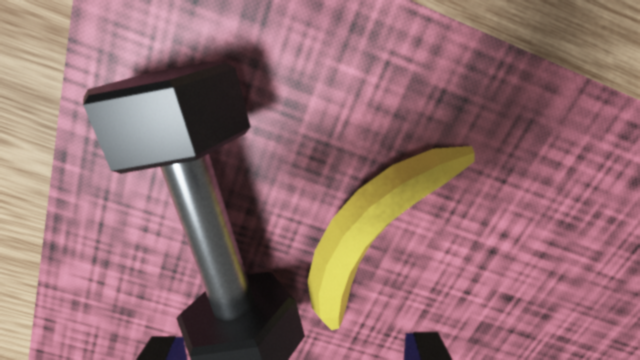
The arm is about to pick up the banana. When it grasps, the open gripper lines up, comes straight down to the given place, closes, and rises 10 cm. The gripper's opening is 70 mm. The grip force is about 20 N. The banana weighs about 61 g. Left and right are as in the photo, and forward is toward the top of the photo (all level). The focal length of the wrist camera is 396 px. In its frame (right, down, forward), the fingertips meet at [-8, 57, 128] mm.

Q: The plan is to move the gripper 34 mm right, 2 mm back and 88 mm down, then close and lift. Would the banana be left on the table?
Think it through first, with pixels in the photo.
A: Open fingertips: [302, 226] and [435, 224]
Their height above the table: 33 mm
Way in: clear.
Between the pads: nothing. They close 8 mm short of it.
Answer: Yes
